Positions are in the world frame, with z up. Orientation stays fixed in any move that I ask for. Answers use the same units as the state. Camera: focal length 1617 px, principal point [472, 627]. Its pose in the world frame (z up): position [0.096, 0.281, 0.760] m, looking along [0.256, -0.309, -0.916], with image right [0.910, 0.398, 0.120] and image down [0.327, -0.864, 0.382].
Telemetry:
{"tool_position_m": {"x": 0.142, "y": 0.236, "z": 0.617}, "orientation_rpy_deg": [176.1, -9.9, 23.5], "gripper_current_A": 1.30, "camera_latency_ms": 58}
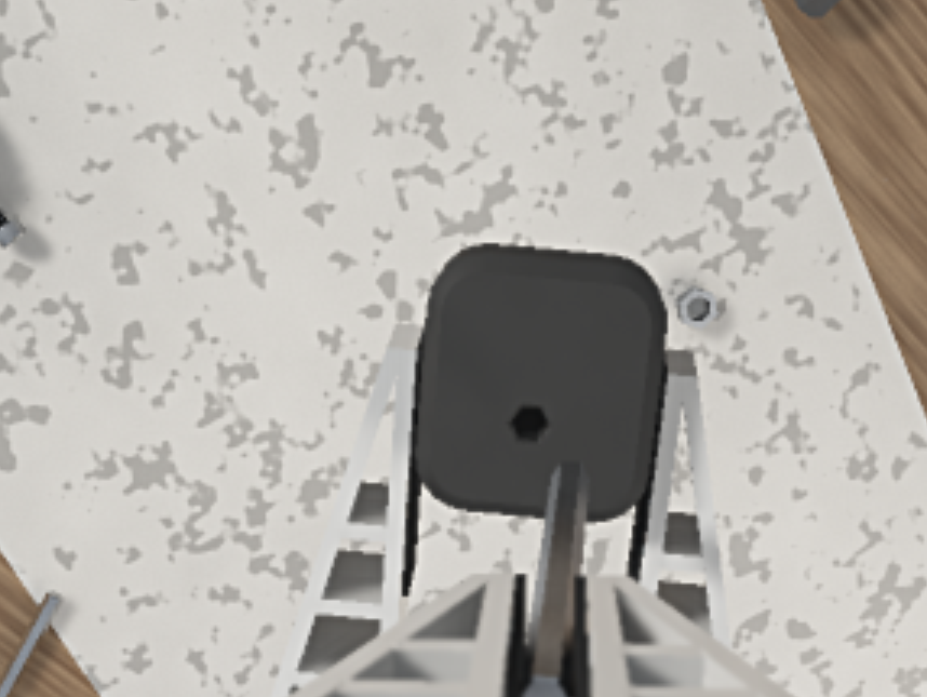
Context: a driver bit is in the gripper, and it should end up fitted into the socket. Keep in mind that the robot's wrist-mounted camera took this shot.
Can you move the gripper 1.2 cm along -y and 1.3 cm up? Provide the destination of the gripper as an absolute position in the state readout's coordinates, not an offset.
{"x": 0.142, "y": 0.224, "z": 0.630}

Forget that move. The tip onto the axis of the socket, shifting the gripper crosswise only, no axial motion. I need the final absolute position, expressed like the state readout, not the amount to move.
{"x": 0.135, "y": 0.239, "z": 0.616}
